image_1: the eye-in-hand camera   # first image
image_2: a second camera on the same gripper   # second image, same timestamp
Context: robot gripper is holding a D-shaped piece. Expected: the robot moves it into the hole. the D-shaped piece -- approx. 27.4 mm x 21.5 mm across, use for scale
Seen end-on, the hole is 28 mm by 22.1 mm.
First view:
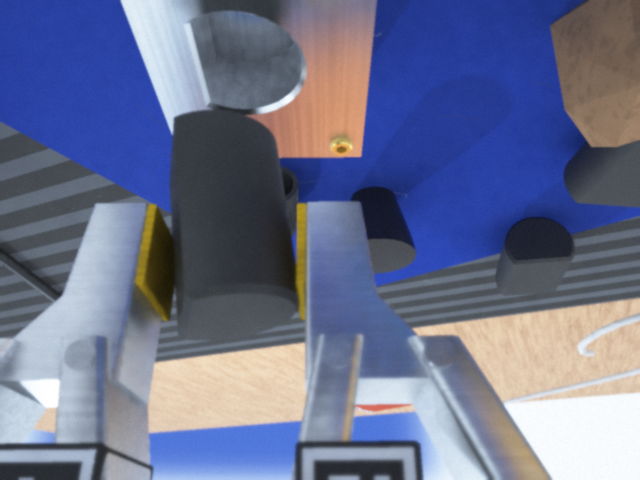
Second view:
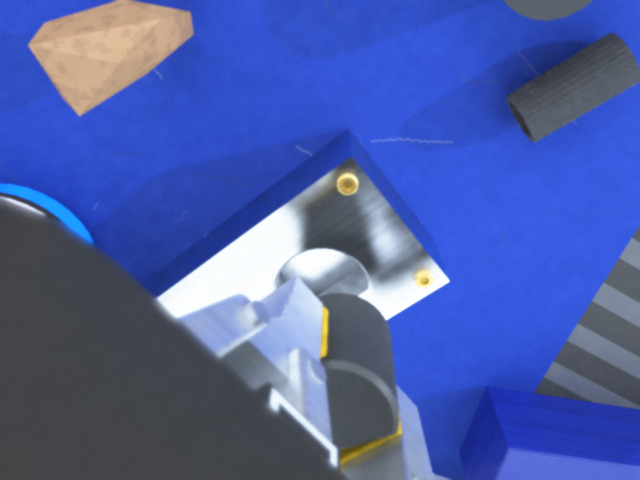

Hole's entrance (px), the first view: x=237, y=68
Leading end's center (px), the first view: x=210, y=149
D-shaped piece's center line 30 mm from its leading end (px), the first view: x=223, y=284
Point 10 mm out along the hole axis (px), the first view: x=234, y=103
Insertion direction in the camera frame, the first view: [-0.01, -0.88, 0.47]
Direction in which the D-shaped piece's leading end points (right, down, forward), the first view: [-0.16, -0.89, 0.42]
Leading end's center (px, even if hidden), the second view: x=340, y=337
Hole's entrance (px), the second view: x=322, y=292
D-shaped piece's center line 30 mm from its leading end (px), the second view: x=334, y=402
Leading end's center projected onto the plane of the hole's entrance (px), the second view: x=339, y=298
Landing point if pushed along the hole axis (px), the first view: x=218, y=78
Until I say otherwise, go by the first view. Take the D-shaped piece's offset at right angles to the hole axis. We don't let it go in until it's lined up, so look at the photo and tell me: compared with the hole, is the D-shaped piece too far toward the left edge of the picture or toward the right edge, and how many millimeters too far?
Toward the left edge, 4 mm
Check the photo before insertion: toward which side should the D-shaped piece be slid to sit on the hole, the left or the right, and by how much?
The right, 4 mm
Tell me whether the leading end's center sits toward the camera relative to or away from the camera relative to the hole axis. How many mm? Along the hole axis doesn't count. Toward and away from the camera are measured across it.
Away, 4 mm
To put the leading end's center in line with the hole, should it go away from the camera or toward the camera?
Toward
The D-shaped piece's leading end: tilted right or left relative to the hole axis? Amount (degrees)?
Left, 9°
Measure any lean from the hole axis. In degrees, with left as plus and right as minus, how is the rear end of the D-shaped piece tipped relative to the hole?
-9°
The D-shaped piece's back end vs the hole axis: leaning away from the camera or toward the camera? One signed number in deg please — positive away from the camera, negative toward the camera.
1
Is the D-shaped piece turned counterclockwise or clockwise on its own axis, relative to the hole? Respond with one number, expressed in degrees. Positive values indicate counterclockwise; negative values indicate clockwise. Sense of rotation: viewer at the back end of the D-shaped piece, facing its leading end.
-16
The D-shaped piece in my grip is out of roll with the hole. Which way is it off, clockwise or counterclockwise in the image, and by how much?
Clockwise, by 16°.
